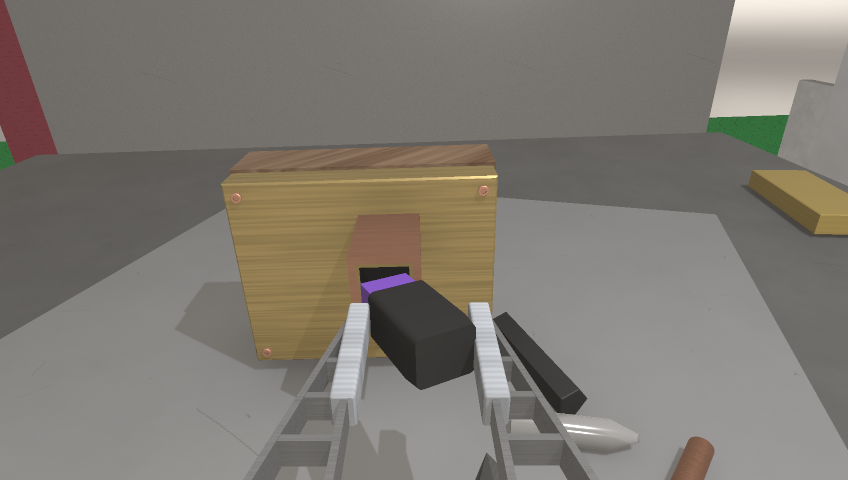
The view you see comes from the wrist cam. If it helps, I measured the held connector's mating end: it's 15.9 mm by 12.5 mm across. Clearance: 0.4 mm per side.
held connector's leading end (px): (384, 295)
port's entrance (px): (385, 284)
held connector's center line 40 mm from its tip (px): (446, 356)
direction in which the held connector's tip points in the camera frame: [-0.45, -0.31, 0.84]
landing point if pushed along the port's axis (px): (385, 285)
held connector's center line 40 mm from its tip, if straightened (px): (374, 378)
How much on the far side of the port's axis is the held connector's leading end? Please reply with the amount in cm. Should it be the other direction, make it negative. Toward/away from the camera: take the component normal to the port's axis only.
0.0
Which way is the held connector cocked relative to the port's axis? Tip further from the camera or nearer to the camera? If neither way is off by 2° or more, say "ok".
further
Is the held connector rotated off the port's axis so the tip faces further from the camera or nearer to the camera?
further
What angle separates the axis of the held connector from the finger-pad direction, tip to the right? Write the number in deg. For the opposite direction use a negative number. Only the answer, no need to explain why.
-27
